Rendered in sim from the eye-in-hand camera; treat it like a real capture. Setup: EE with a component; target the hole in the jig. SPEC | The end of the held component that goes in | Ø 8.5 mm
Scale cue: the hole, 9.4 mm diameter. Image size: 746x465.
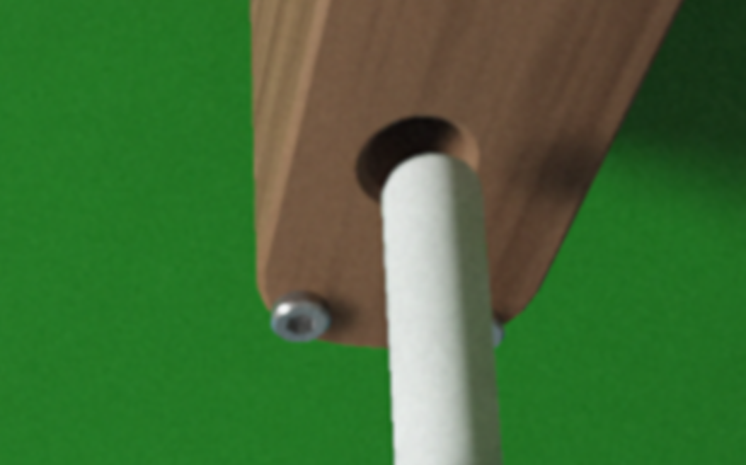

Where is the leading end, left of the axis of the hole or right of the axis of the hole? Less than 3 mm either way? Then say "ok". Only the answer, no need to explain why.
ok
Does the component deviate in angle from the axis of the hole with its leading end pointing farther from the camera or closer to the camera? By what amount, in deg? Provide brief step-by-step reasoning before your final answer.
If it were straight, the component would be seen about 44° from end-on
It's seen about 51° from end-on
Its rear end leans 51 - 44 = 7° farther from the camera, so its leading end points closer to the camera
Answer: 7° closer
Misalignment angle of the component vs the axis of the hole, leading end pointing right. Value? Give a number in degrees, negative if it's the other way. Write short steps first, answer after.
Leading end at [431, 184]
20 mm back along its center line: [444, 382]
If it were straight, that would be at [450, 364]
The difference has a component of 7.8 px left
At about 12.46 px/mm, that's 7.8 / 12.46 = 0.6 mm
Its rear end leans asin(0.6 / 20) = 2° that way, so its leading end points right
Answer: 2
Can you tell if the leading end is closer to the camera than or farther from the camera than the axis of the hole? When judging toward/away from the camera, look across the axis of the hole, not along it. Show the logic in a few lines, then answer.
Leading end at [431, 184], hole at [416, 164]
Gap along the axis ≈ 7.1 mm
Pushed straight in, it lands at [426, 127]
Its miss has a component of 34.9 px closer to the camera
Scale that way ≈ 8.5 px/mm
Offset = 34.9 / 8.5 = 4.1 mm
Answer: closer
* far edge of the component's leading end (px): [434, 212]
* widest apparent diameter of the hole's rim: 103 px
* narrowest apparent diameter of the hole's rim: 76 px
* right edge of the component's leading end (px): [476, 178]
